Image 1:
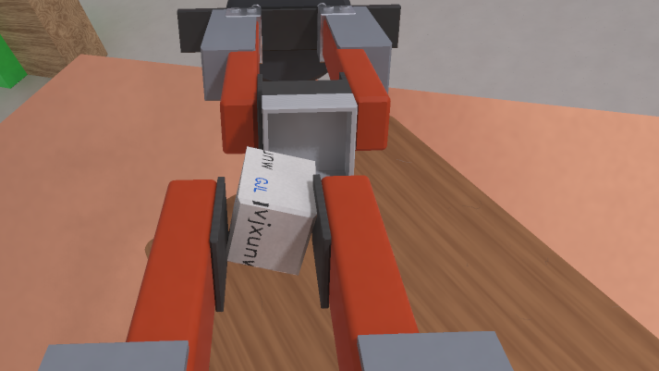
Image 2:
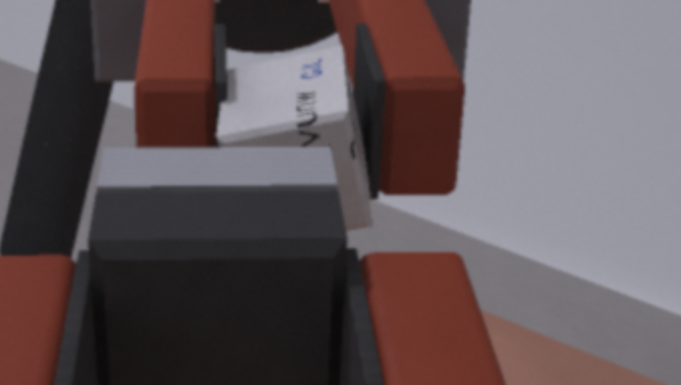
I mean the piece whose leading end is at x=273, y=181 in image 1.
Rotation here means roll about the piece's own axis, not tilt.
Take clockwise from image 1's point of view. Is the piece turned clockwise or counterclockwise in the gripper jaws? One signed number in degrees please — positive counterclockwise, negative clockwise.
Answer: -14
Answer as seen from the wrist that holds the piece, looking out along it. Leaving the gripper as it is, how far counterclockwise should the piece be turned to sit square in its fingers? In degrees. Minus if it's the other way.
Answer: +14
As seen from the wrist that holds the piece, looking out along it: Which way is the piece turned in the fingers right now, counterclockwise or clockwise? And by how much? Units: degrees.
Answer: clockwise, 14°
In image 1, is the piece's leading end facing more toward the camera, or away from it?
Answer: away
